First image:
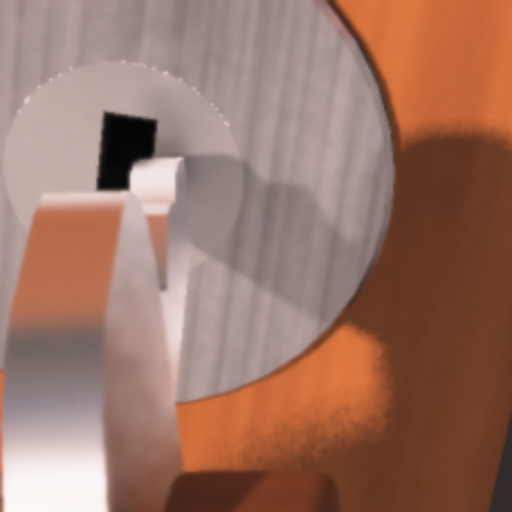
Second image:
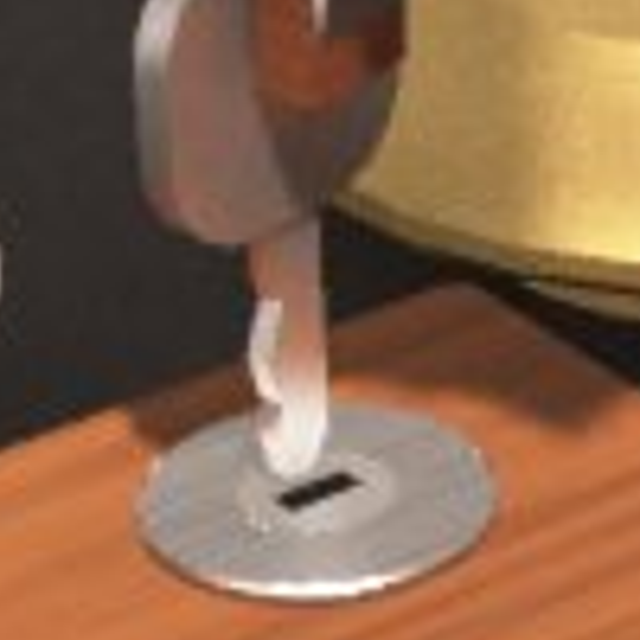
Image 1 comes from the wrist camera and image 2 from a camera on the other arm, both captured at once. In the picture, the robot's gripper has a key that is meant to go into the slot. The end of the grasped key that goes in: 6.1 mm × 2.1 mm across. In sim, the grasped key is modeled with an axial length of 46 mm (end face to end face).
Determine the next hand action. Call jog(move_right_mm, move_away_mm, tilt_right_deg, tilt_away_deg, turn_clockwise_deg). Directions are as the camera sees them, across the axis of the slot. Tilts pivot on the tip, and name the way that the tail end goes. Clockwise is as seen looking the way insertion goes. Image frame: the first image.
jog(-1.9, 1.0, 0, 0, 13)
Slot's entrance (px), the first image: [124, 176]
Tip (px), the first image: [164, 175]
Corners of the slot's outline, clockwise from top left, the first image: [103, 110], [158, 119], [144, 239], [92, 230]
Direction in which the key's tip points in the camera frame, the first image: [-0.10, -0.60, 0.80]
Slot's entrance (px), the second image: [317, 491]
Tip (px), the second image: [292, 471]
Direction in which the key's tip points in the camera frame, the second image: [0.00, 0.91, 0.41]
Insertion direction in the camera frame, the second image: [0.00, 0.91, 0.41]
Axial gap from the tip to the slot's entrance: 1 mm
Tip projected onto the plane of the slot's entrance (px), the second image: [292, 484]
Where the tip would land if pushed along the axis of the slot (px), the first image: [165, 165]
